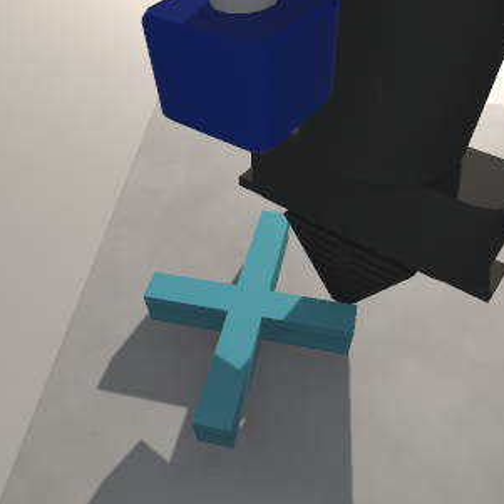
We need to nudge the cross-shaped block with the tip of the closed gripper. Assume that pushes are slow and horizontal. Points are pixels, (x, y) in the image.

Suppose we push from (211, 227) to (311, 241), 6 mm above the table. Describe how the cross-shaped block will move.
It slides, and turns clockwise by about 30° (seen from above).
